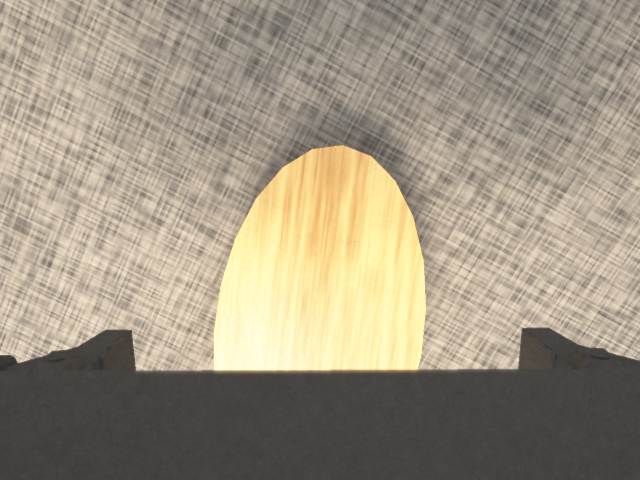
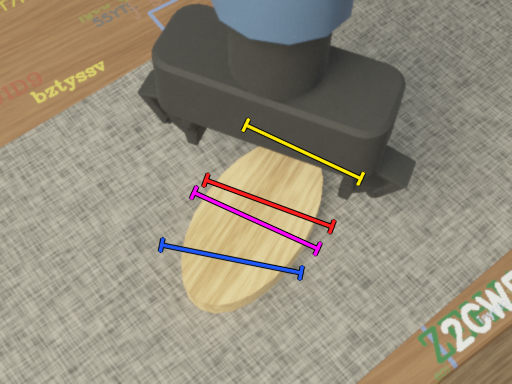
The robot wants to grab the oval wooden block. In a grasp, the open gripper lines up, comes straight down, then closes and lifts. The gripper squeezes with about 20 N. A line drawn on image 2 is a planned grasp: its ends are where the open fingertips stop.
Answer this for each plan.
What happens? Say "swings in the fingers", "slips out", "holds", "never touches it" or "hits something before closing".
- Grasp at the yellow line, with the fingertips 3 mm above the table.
slips out
